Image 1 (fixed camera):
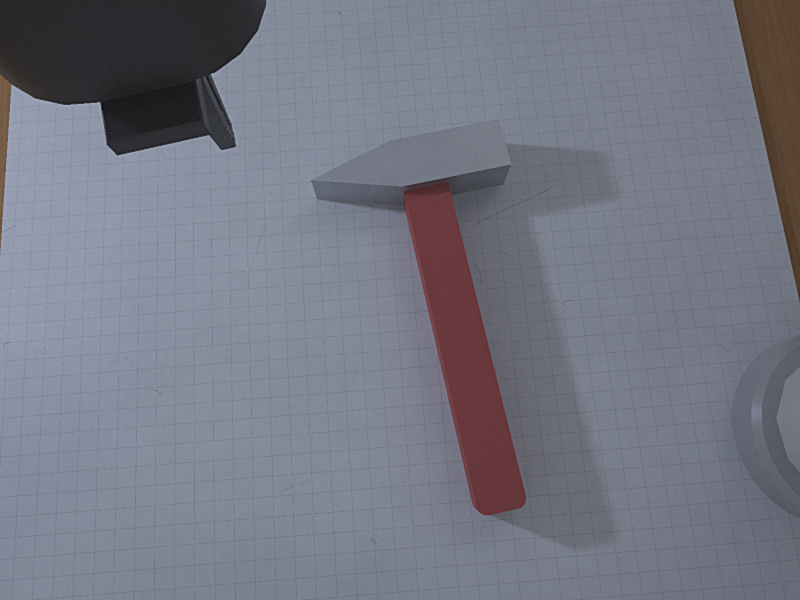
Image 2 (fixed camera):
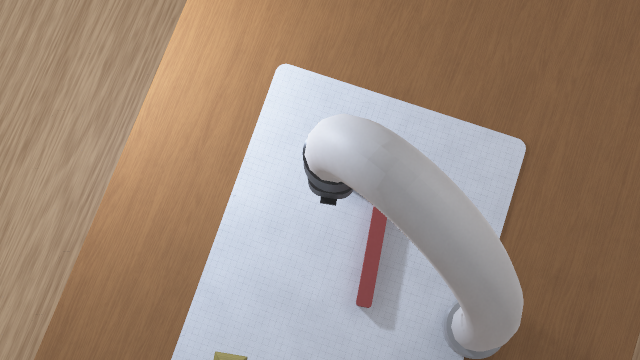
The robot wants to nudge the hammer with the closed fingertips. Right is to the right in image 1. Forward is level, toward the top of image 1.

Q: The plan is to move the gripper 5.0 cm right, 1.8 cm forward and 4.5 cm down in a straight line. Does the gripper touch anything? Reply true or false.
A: false
